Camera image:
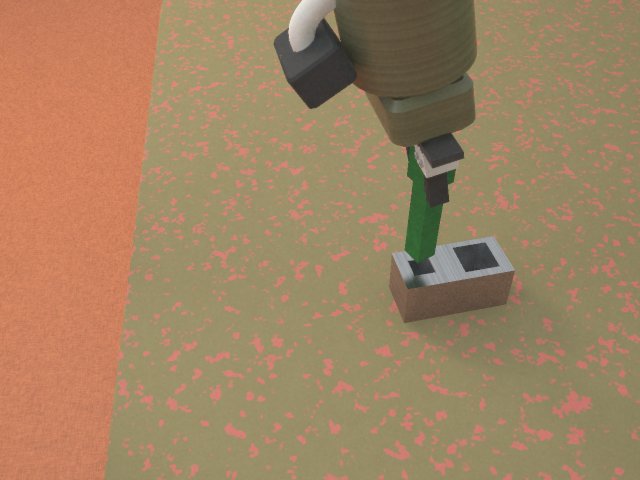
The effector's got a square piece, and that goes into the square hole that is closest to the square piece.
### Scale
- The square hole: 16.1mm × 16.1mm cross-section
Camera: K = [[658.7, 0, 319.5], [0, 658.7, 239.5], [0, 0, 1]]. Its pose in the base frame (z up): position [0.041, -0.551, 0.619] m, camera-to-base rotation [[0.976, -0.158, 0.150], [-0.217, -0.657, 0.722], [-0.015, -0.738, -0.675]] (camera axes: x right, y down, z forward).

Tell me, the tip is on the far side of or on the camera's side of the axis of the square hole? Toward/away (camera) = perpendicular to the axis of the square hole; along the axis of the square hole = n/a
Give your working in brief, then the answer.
Tip at (419, 252), square hole at (421, 266)
Gap along the axis ≈ 15.9 mm
Pushed straight in, it lands at (417, 268)
Its miss has a component of 2.7 px towards the camera
Scale that way ≈ 0.93 px/mm
Offset = 2.7 / 0.93 = 2.9 mm
Answer: camera's side

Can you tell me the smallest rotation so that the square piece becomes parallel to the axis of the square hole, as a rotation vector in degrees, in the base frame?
[-2, 0, 0]

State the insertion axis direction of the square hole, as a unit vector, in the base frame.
[0.00, 0.00, -1.00]

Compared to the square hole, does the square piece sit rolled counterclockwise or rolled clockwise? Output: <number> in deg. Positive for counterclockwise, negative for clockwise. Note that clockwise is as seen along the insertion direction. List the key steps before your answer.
Across its tip, its midline runs from (411, 257) to (427, 248)
Matched to the square hole, that would run from (409, 254) to (429, 251)
So it's rolled about 20° counterclockwise
Answer: 20

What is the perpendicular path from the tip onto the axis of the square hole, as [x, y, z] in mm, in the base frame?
[3.8, 1.5, 0.0]

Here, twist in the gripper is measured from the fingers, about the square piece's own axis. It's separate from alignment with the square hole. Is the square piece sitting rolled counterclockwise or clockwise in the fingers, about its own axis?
counterclockwise

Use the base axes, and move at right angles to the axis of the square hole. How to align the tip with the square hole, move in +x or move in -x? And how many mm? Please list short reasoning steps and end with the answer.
Move right ≈ 2.8 mm, along [0.92, -0.40, 0.00]
Move away from the camera ≈ 2.9 mm, along [0.40, 0.92, 0.00]
x: 2.8 × 0.92 + 2.9 × 0.4 = 3.7 mm
Answer: 3.7 mm +x

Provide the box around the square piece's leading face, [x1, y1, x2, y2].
[404, 242, 434, 263]

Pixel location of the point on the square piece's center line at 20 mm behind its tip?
(422, 233)

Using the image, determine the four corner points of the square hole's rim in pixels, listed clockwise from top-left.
(408, 260), (428, 257), (435, 271), (414, 275)

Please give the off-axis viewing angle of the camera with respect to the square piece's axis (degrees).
45
